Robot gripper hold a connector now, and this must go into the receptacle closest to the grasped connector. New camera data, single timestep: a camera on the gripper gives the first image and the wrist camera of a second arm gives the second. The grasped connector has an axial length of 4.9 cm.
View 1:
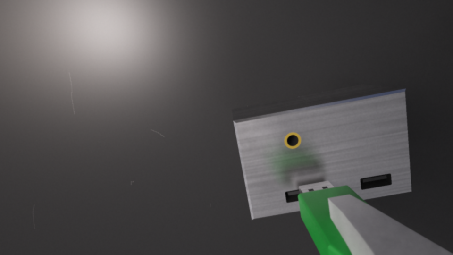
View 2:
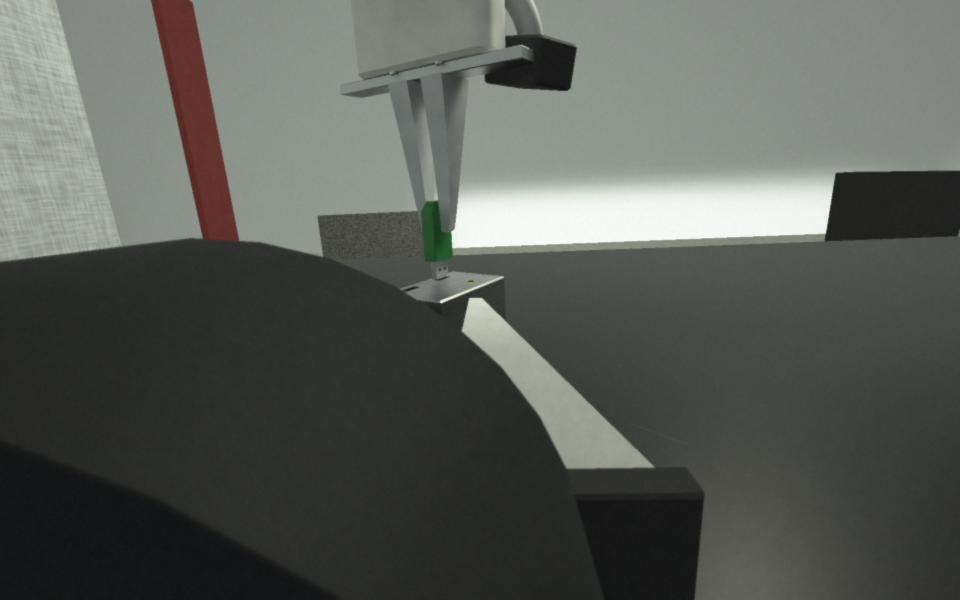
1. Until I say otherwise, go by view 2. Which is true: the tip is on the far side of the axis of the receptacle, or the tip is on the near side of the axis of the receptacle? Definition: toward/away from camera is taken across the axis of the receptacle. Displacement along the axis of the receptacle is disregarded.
near side
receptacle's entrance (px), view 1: x=300, y=194
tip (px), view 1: x=314, y=188
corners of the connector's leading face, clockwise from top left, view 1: x=298, y=185, x=328, y=180, x=329, y=190, x=300, y=196
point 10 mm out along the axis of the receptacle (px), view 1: x=307, y=206
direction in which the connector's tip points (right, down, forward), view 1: [0.00, -0.19, 0.98]
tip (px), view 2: x=440, y=277
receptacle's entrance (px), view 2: x=442, y=278
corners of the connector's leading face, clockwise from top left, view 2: x=431, y=278, x=443, y=275, x=448, y=275, x=437, y=279
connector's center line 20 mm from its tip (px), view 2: x=438, y=246
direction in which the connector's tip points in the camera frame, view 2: [0.04, 0.96, 0.28]
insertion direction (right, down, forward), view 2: [0.05, 0.96, 0.27]
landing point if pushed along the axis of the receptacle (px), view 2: x=440, y=280
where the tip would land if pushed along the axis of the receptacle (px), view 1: x=312, y=186
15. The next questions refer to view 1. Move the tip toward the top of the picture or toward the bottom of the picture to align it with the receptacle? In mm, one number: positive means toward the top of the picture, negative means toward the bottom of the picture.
-3.7
